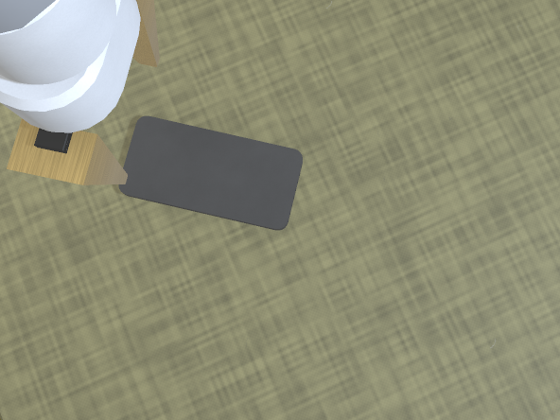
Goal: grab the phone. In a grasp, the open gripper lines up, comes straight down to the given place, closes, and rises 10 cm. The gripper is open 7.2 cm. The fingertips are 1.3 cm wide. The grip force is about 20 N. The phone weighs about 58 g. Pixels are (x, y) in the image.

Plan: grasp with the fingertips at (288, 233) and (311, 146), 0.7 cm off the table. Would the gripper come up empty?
Yes.
